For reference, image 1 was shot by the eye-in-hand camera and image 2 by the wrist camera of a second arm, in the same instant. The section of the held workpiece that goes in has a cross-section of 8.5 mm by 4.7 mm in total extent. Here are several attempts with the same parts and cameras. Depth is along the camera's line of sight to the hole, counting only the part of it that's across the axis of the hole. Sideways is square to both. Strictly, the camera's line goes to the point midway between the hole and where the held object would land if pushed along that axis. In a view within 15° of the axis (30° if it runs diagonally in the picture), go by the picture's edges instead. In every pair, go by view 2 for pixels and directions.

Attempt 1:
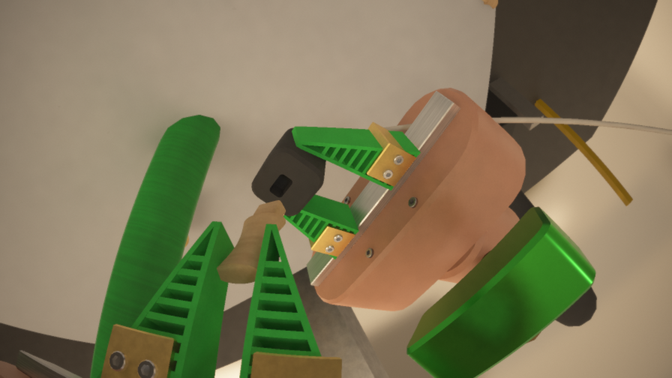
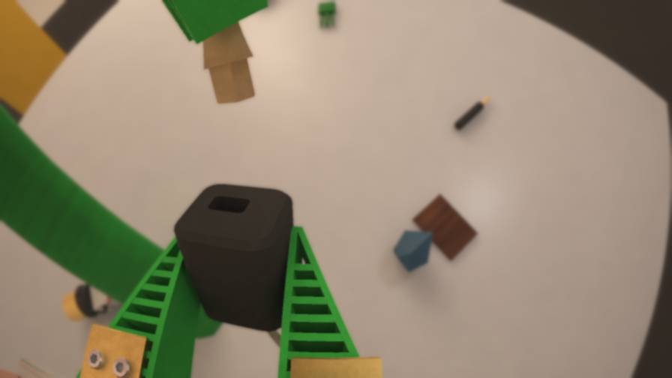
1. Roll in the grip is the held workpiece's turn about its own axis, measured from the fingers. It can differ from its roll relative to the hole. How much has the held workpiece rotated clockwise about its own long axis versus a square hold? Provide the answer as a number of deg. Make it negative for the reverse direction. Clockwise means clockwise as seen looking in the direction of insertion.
-22

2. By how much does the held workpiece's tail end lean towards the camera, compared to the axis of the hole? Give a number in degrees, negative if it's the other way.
-8
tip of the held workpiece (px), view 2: (235,100)
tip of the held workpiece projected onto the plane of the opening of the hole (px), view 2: (247,203)
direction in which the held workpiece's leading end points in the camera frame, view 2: [0.16, 0.88, 0.46]

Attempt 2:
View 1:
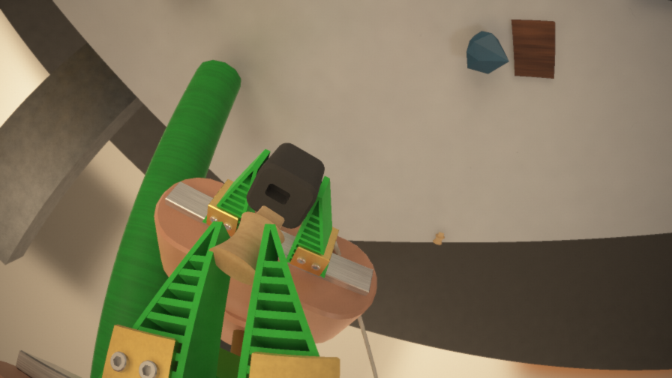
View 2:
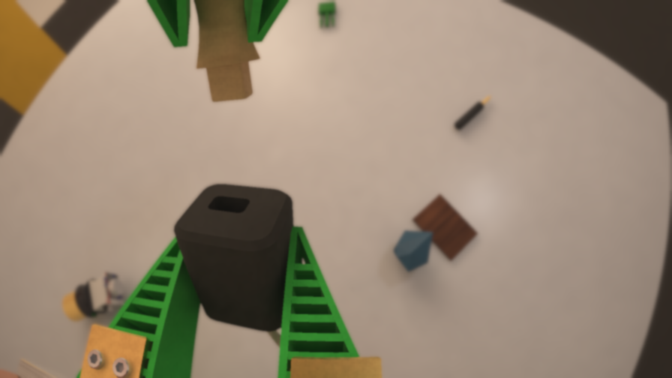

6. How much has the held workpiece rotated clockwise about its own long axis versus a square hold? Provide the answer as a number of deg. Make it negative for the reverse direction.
+31

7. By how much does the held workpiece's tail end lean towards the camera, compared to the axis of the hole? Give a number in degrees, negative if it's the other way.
-2

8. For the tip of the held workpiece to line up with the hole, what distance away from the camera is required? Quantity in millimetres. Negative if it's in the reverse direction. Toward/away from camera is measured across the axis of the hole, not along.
-3.5
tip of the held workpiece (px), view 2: (232,97)
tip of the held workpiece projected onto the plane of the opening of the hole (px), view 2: (243,193)
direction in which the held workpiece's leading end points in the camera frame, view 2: [0.06, 0.85, 0.52]

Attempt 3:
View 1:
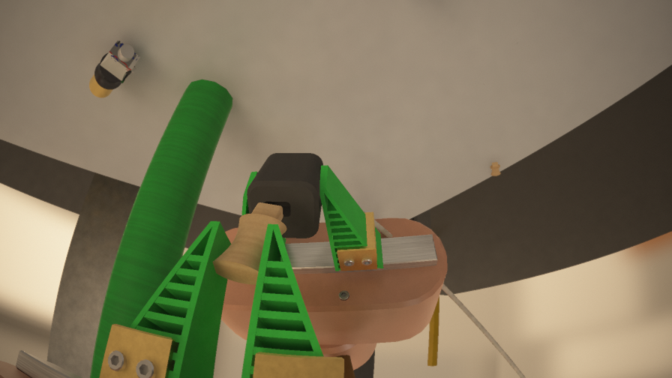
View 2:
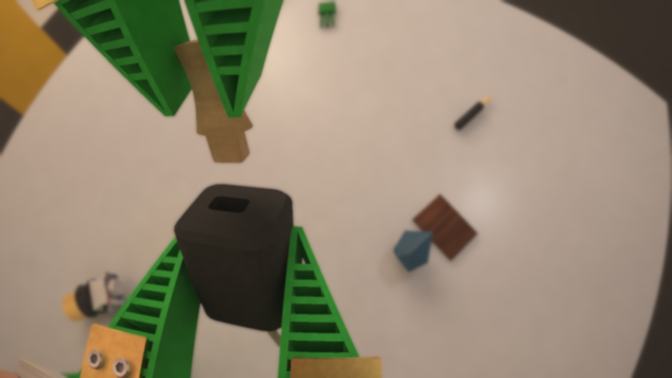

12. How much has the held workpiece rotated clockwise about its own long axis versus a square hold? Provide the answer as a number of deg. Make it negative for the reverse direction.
+4

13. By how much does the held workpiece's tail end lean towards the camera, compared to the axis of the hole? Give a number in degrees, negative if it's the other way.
+2

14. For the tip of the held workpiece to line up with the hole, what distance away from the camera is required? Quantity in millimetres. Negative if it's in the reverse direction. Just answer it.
-4.4
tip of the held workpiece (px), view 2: (231,157)
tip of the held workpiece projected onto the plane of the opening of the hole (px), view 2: (236,193)
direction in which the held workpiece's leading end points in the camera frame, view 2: [0.09, 0.80, 0.59]

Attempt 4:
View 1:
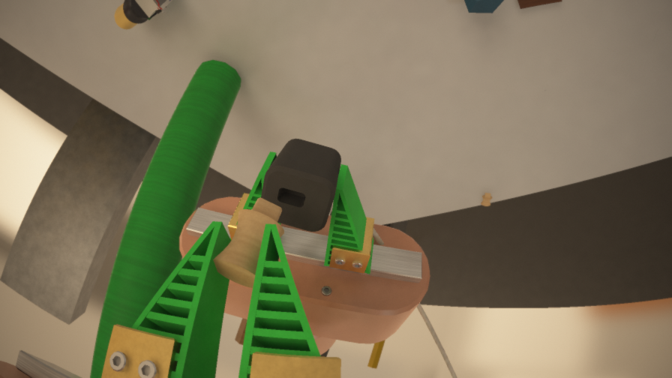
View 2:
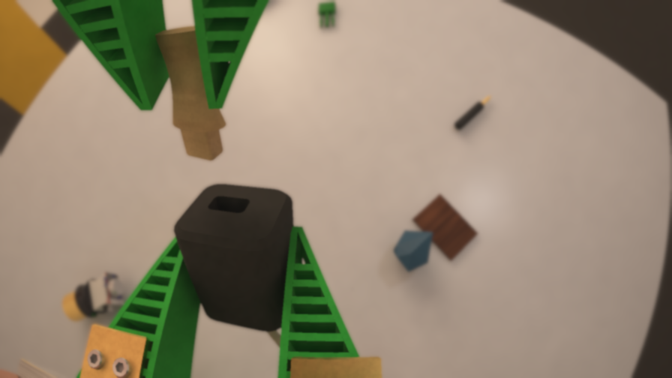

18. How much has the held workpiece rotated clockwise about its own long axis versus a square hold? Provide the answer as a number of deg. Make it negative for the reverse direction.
+26

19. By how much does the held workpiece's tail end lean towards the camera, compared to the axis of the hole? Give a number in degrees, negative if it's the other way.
+6

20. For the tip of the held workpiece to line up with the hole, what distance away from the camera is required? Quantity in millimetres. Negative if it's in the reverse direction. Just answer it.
-4.0
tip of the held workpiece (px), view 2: (204,153)
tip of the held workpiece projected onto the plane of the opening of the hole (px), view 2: (213,198)
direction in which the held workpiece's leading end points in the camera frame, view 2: [-0.02, 0.78, 0.62]

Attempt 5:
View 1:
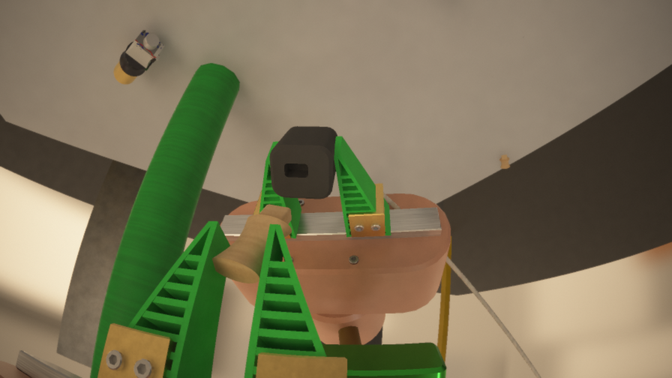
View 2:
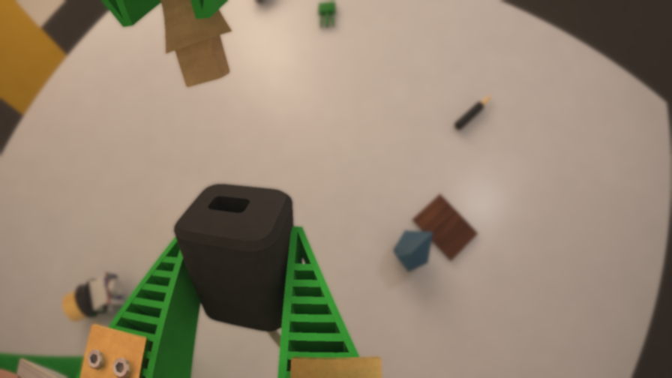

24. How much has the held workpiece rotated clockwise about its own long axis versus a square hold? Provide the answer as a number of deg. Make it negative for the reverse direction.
-1

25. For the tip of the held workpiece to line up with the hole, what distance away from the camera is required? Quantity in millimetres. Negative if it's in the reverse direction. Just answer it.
+1.8
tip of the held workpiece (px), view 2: (208,80)
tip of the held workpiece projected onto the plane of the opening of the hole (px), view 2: (226,208)
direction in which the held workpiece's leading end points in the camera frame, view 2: [0.17, 0.82, 0.55]

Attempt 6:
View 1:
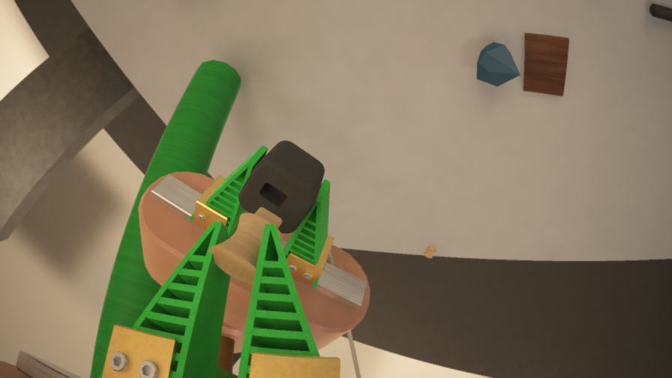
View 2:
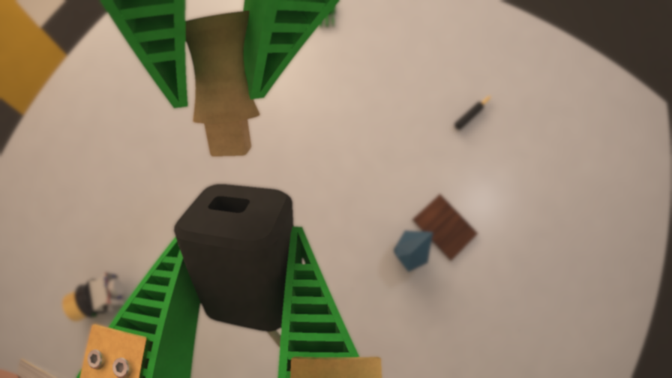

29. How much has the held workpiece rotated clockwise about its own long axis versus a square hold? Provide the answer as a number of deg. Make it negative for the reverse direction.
+31

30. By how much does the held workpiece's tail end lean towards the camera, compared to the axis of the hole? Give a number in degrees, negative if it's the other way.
-3

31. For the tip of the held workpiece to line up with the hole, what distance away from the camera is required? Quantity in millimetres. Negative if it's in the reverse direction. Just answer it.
+1.7
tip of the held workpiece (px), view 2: (231,151)
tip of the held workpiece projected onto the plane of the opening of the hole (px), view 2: (238,206)
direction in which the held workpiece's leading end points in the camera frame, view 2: [0.03, 0.86, 0.50]
